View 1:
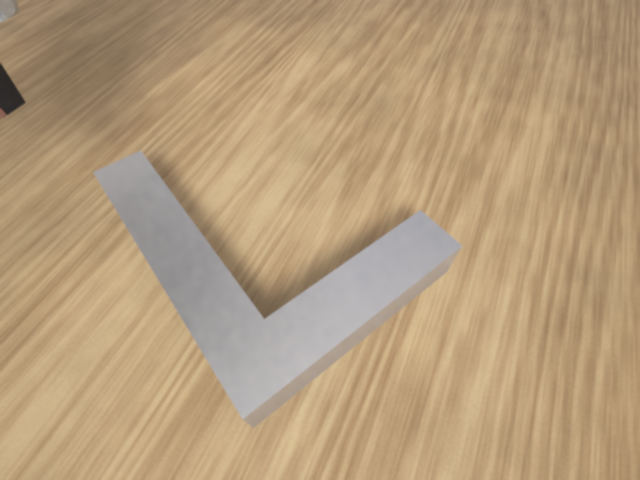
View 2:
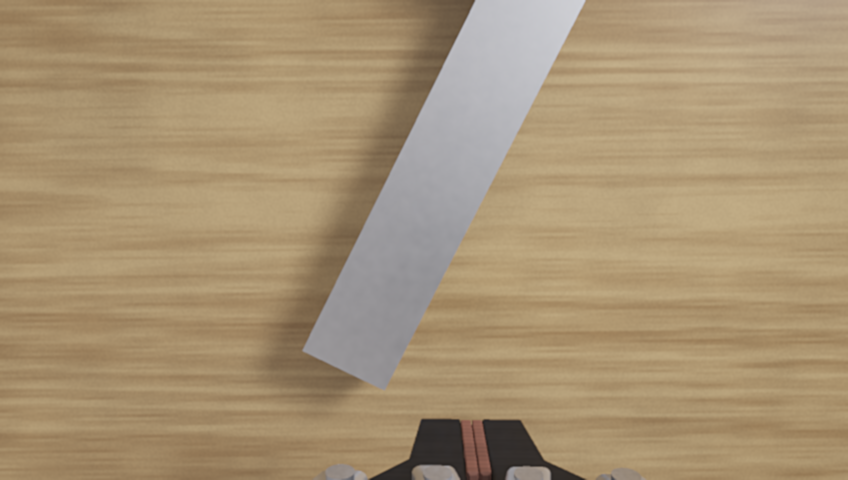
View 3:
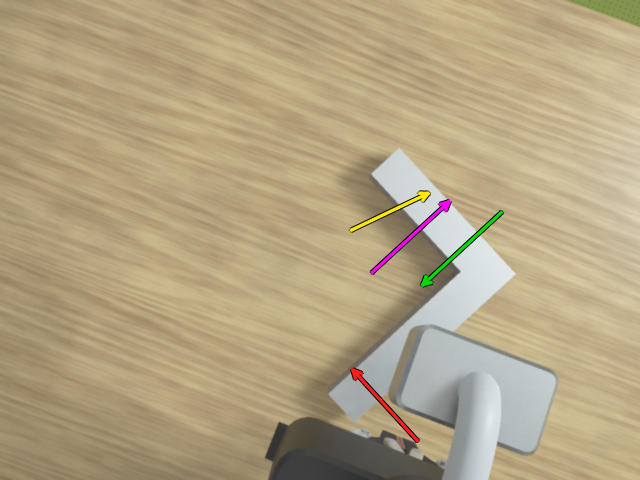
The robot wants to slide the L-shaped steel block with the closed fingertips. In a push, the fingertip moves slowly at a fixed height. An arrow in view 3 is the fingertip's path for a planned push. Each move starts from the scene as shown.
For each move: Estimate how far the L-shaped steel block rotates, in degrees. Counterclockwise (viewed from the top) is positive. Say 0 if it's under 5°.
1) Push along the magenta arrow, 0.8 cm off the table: -14
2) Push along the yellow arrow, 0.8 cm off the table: -24
